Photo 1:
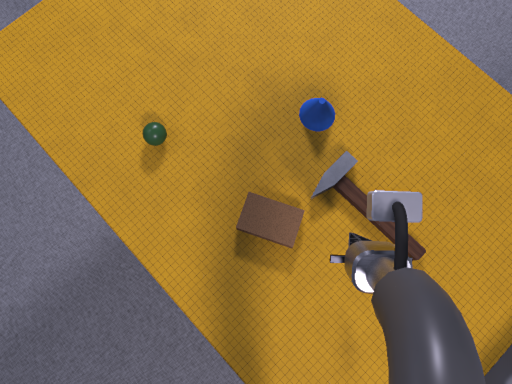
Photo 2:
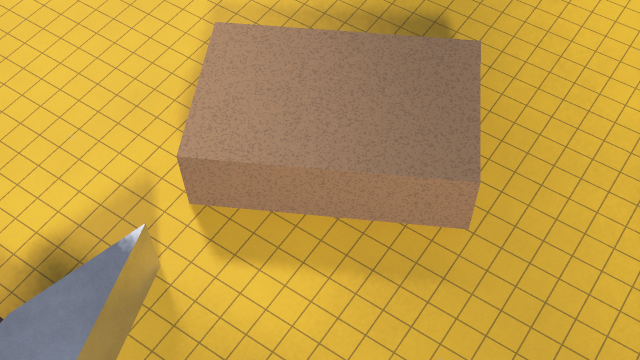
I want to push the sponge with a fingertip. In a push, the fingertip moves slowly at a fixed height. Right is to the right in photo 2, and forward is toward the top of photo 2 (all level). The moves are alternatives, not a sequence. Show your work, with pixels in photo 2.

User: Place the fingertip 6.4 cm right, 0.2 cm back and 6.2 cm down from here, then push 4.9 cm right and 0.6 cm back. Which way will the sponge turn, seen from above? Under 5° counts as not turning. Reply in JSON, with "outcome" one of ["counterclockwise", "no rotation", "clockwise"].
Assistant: Center of mass: (336, 121)
Path: (152, 100) to (272, 109)
The line of the push goes through the center of mass.
That leaves almost no lever to turn it.
Answer: {"outcome": "no rotation"}

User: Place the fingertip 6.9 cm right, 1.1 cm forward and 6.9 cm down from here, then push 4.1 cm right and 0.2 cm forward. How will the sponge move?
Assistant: Center of mass: (336, 121)
Path: (170, 88) to (266, 83)
Looking along the push, its line passes 2.5 cm left of the center of mass.
Pushing on the left turns it clockwise.
Answer: It slides, and turns clockwise by about 10° (seen from above).

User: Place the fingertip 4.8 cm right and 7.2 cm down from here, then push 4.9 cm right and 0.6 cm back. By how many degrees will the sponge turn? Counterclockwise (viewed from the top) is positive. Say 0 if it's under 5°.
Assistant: Center of mass: (336, 121)
Path: (118, 115) to (235, 124)
Looking along the push, its line passes 0.1 cm right of the center of mass.
That leaves almost no lever to turn it.
Answer: 0
